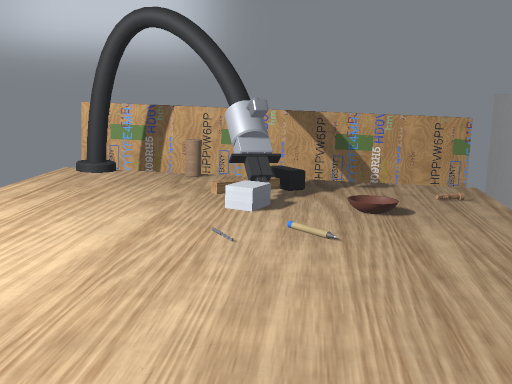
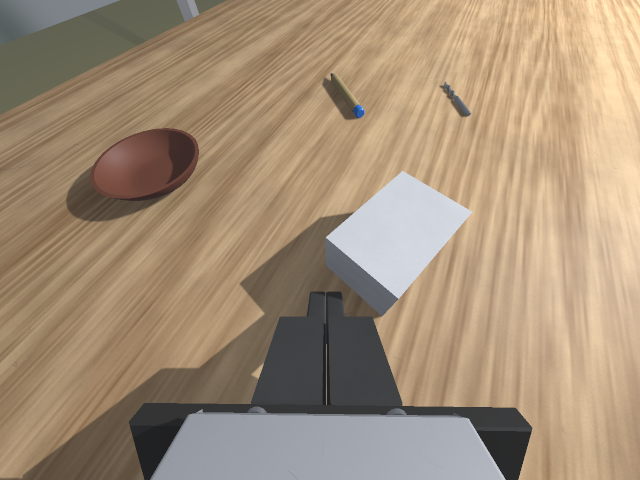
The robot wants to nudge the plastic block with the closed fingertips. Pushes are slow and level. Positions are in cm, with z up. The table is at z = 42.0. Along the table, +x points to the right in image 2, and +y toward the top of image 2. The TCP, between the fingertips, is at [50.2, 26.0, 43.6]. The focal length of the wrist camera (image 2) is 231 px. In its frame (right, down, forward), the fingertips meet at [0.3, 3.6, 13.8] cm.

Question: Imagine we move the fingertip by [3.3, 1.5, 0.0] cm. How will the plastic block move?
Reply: It slides, and turns counterclockwise by about 15° (seen from above).

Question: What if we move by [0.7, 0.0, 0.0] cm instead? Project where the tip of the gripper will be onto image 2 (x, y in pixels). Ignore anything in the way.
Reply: [338, 299]

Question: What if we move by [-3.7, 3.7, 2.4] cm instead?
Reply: [262, 226]
